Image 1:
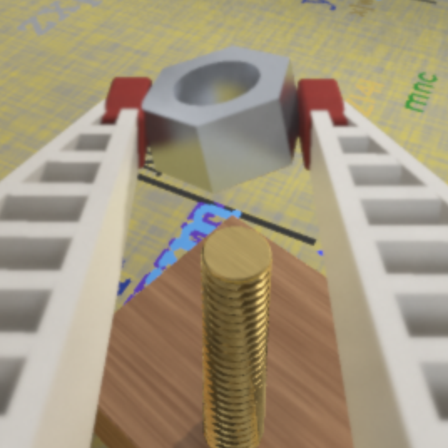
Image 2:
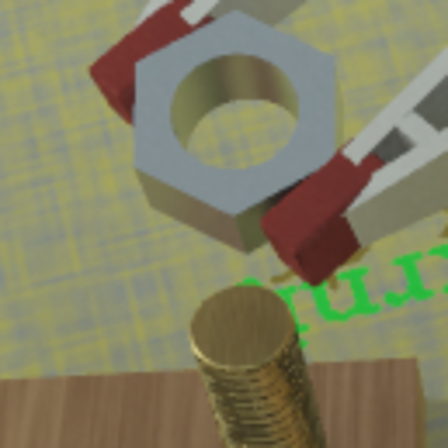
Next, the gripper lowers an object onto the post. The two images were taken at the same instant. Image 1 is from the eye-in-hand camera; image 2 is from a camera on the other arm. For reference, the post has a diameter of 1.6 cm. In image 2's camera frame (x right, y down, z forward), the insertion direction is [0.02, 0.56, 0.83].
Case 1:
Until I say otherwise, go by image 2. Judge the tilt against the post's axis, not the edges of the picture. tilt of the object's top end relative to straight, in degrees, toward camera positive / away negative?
+14°

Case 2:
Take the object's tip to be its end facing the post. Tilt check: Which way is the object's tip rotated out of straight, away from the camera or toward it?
The tip is rotated 14° away from the camera.
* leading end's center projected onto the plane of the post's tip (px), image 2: [286, 302]
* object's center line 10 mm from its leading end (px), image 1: [220, 99]
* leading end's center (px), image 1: [230, 145]

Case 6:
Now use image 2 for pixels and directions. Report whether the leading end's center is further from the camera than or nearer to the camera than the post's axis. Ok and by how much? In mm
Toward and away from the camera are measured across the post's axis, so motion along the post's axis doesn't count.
further, 1.8 mm

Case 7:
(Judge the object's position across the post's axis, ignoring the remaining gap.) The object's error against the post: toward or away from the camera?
Away
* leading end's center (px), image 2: [247, 154]
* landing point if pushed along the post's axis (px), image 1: [229, 278]
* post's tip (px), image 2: [240, 325]
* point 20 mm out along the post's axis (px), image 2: [217, 246]

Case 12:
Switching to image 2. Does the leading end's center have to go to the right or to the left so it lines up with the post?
left

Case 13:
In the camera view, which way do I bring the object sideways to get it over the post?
To the left
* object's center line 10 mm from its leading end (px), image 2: [238, 122]
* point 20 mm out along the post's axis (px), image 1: [237, 181]
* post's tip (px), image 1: [236, 251]
